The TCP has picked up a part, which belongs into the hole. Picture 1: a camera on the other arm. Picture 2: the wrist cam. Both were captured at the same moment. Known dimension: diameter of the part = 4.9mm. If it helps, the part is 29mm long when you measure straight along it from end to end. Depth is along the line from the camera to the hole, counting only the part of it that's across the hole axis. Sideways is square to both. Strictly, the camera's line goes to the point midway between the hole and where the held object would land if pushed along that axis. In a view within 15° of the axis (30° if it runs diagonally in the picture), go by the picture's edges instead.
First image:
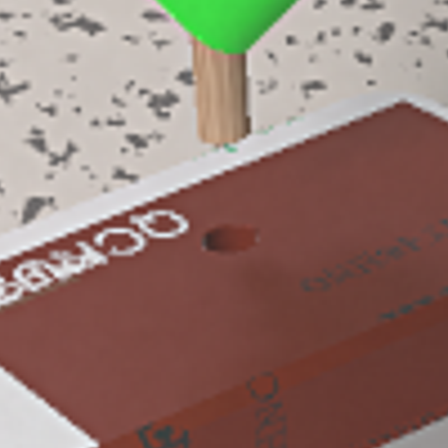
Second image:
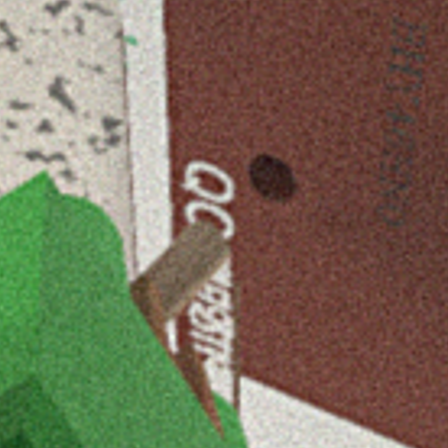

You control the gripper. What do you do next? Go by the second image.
It's lined up and straight, so push it straight in.
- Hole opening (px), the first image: (230, 238)
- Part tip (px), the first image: (224, 133)
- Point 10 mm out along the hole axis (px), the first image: (225, 145)
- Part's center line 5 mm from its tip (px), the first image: (221, 84)
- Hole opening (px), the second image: (270, 178)
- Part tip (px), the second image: (208, 243)
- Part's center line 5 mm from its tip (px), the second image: (178, 273)
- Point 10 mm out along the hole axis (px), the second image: (216, 235)
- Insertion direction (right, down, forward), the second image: [0.61, -0.59, 0.53]
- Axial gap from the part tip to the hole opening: 11.3 mm
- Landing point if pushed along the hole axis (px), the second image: (270, 178)
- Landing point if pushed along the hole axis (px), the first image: (230, 238)
